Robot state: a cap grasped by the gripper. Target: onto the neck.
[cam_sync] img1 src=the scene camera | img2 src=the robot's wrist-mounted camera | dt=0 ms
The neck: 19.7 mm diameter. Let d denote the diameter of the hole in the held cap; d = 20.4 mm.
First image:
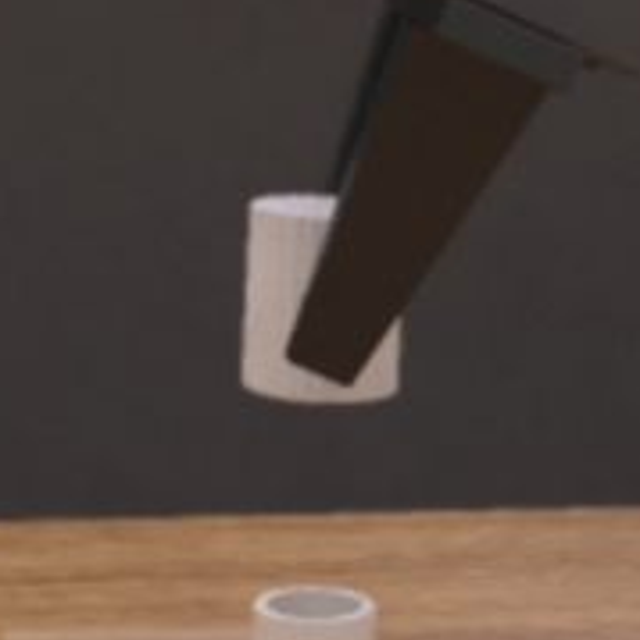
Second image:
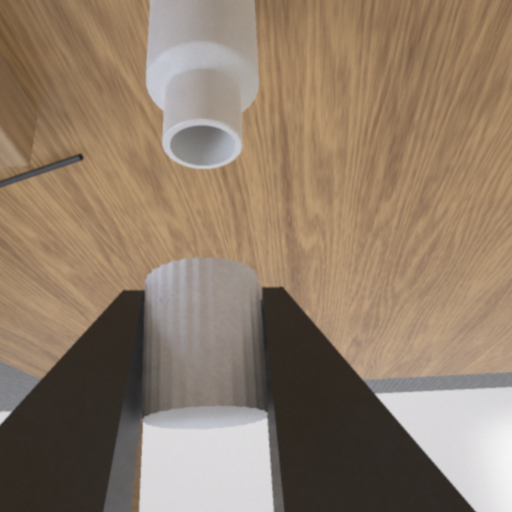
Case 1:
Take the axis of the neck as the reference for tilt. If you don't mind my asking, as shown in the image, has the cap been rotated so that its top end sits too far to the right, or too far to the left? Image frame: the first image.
Its top end sits 2° too far to the right.
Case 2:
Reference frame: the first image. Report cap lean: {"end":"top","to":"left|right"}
{"end":"top","to":"right"}
